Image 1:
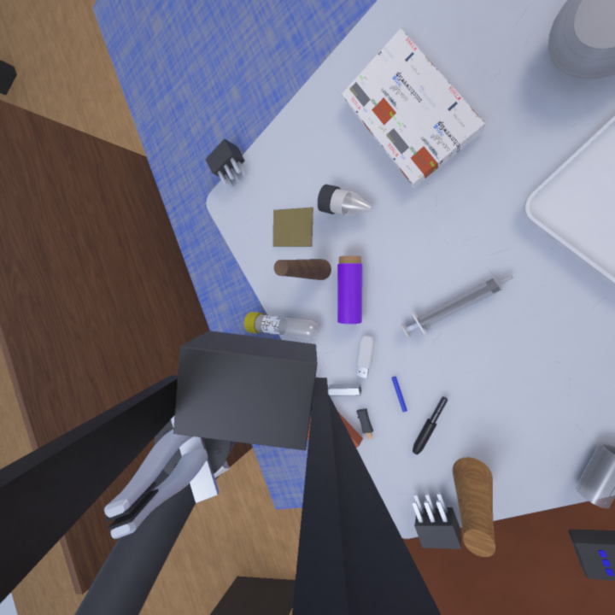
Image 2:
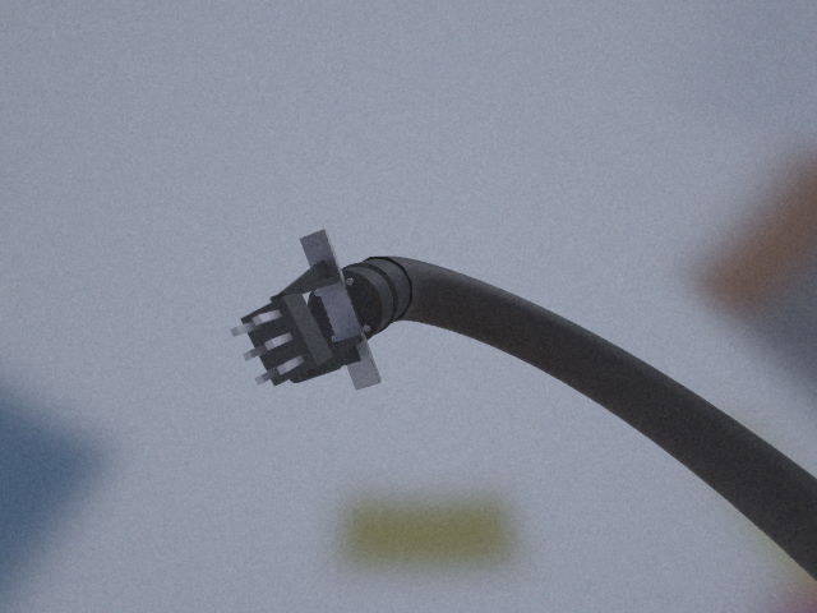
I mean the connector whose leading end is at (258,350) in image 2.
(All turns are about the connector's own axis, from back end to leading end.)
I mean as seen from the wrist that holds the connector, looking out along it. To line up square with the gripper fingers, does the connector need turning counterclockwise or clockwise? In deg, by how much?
7° counterclockwise
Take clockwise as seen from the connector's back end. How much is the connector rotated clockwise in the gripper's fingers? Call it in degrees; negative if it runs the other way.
7
